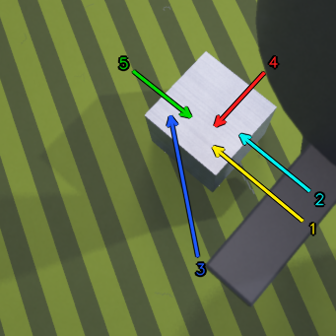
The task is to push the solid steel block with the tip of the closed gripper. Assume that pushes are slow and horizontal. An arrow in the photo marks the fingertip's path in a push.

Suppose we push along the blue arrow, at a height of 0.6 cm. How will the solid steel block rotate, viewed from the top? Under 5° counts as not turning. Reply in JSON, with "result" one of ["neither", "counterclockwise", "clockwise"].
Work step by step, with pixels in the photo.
The push goes from [197, 255] to [170, 117].
In the photo, it goes mostly up.
The center of mass is at [209, 125]. Projected to the push's height, it's at [208, 133].
The push's line passes left of the center of mass.
Pushing up, left of the center of mass, turns it clockwise.
Answer: {"result": "clockwise"}
